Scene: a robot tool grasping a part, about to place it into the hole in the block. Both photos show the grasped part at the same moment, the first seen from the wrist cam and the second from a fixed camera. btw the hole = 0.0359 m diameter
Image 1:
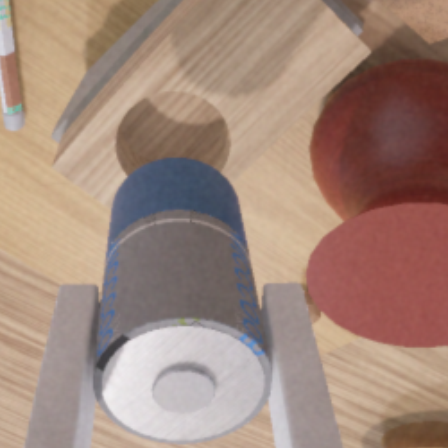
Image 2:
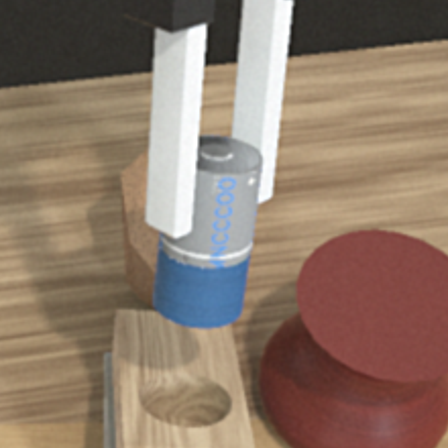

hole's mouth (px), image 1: (173, 145)
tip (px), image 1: (175, 214)
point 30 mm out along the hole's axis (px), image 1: (174, 192)
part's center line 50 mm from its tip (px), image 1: (181, 347)
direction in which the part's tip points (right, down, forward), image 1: [-0.11, -0.58, 0.81]
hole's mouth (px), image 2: (185, 399)
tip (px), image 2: (197, 305)
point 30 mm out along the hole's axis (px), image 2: (193, 333)
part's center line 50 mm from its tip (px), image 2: (212, 182)
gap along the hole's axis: 42.2 mm
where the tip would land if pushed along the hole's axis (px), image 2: (185, 399)
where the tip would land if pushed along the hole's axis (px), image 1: (173, 145)
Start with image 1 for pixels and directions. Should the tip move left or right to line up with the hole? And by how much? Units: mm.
left, 0.1 mm
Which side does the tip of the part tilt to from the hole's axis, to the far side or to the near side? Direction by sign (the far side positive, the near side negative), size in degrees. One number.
0
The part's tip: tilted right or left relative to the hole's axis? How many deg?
0°
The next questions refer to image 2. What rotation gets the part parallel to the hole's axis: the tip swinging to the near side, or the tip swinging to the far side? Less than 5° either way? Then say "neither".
neither
